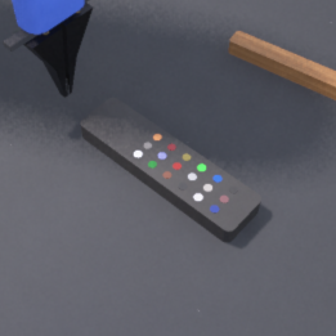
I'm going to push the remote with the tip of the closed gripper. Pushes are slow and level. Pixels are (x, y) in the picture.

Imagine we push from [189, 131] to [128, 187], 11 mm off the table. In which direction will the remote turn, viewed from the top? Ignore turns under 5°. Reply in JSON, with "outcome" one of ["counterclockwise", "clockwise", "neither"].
{"outcome": "counterclockwise"}
